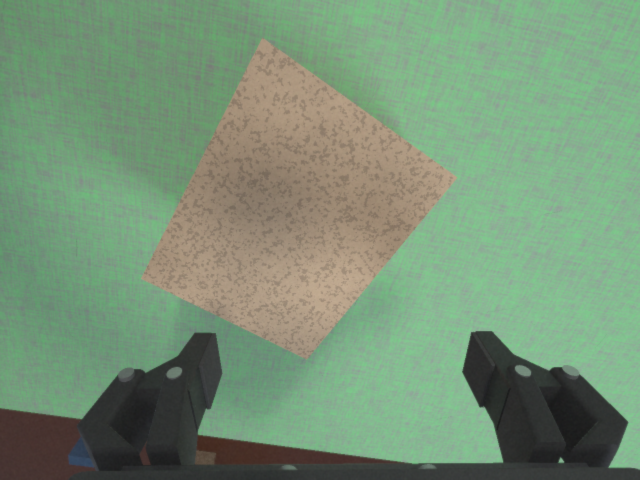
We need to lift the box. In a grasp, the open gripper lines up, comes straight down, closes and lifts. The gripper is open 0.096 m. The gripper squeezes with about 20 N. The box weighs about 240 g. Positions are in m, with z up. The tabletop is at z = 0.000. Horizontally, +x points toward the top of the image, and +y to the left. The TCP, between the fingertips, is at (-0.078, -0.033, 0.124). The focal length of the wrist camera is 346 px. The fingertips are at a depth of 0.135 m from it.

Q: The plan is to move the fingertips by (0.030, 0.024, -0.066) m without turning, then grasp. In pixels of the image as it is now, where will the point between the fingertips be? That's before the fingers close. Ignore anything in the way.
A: (291, 219)

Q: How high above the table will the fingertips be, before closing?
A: 0.057 m

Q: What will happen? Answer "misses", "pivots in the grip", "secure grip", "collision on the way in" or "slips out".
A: collision on the way in
